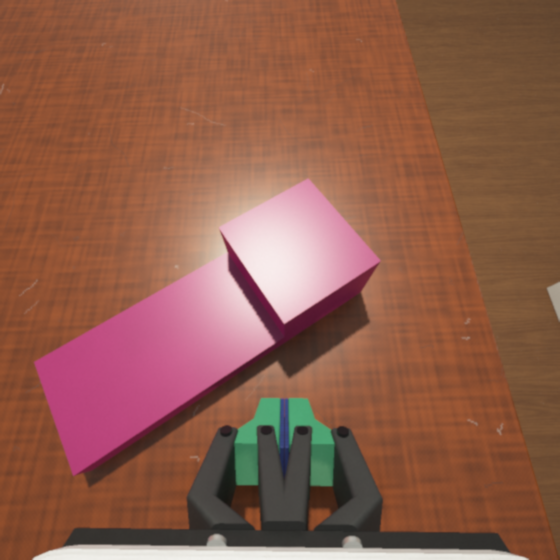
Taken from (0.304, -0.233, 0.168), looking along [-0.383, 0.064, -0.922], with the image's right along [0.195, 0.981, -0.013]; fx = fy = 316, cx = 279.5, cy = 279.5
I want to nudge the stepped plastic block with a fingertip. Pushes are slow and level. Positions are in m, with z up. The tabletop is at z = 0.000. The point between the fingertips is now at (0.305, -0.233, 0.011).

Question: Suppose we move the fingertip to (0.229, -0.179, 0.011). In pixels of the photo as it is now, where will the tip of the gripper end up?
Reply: (352, 250)

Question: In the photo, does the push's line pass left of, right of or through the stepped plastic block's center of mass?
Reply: Right of it

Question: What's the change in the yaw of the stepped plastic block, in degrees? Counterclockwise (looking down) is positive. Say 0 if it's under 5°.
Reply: 18

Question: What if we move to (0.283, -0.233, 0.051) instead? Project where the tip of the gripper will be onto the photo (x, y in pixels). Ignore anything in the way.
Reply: (272, 353)
